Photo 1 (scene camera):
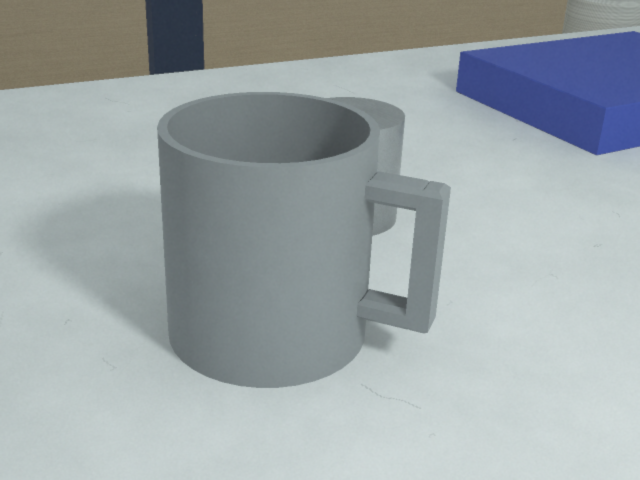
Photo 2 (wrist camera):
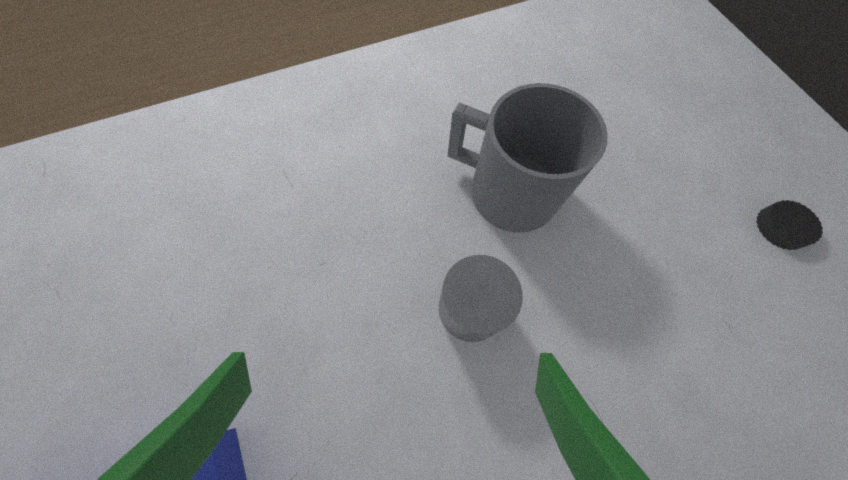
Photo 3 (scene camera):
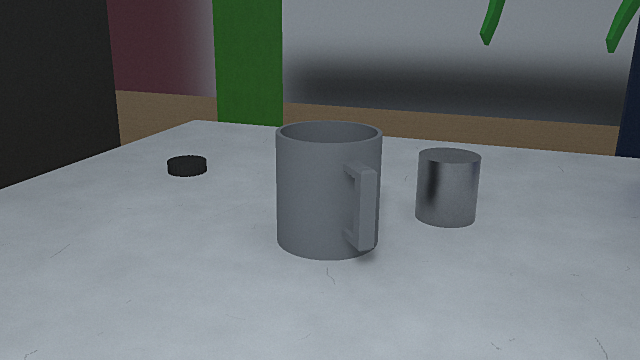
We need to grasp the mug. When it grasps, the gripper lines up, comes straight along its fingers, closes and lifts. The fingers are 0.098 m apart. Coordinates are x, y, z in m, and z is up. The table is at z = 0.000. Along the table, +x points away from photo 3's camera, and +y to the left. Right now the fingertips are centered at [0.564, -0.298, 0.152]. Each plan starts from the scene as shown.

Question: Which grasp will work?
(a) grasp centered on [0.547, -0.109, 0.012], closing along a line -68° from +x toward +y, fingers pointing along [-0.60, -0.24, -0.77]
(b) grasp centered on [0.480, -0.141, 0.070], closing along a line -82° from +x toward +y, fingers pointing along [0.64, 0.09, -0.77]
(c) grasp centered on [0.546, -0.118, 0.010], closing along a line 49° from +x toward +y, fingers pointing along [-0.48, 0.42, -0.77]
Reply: (b)

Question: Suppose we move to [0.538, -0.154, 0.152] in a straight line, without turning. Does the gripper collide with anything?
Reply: No

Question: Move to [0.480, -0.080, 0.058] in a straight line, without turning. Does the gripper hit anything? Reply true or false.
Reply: true

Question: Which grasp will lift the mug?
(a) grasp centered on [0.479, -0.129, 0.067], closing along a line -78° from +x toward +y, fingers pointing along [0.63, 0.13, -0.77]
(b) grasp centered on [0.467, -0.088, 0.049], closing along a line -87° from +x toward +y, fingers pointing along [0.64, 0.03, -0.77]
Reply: (a)

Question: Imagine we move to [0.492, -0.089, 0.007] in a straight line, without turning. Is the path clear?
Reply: No.

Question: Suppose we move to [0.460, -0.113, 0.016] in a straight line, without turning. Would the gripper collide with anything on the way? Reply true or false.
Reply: true
